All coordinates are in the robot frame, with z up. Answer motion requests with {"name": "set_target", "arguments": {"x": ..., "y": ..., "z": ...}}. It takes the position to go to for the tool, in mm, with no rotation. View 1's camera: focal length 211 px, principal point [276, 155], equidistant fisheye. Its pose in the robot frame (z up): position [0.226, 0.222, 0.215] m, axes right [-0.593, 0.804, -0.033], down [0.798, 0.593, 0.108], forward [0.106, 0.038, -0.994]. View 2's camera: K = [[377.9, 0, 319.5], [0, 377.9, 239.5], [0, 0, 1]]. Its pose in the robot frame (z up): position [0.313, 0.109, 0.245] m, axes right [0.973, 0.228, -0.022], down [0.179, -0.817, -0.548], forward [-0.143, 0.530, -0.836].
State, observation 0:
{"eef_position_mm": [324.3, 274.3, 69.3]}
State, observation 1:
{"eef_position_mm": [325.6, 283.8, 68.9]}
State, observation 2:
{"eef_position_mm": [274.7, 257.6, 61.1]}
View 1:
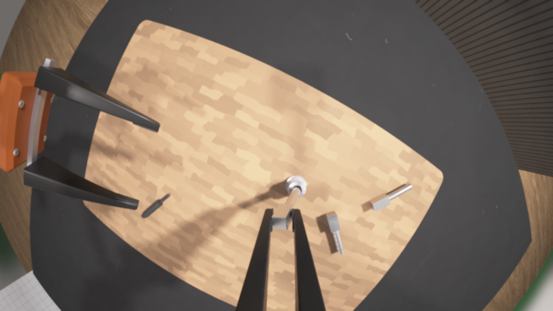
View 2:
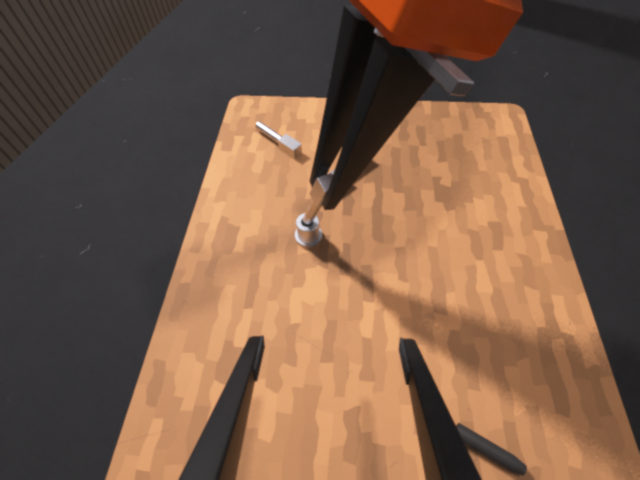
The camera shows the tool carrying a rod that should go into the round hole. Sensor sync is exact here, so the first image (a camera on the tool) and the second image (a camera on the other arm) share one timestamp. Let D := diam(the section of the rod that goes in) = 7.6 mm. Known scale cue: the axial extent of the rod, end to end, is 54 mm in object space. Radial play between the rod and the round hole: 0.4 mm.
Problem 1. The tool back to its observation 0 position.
{"name": "set_target", "arguments": {"x": 324.3, "y": 274.3, "z": 69.3}}
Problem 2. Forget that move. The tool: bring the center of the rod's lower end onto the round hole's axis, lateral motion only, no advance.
{"name": "set_target", "arguments": {"x": 274.3, "y": 258.1, "z": 61.1}}
